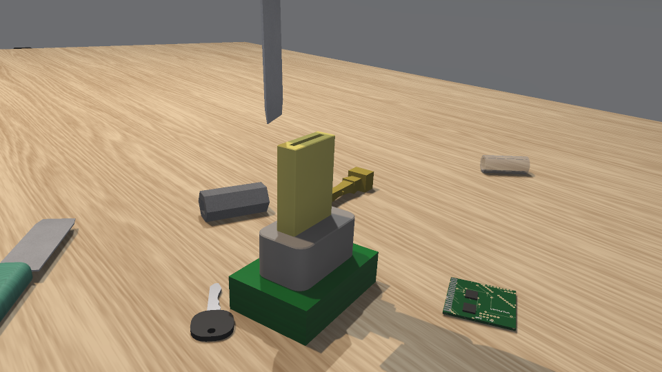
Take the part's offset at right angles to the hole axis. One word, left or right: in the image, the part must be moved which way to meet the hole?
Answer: right
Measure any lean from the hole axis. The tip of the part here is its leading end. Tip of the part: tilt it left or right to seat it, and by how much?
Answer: Left by 2°
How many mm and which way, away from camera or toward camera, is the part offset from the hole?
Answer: 15 mm away from the camera.
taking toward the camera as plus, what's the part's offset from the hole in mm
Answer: -15 mm
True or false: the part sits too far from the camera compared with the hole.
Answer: True
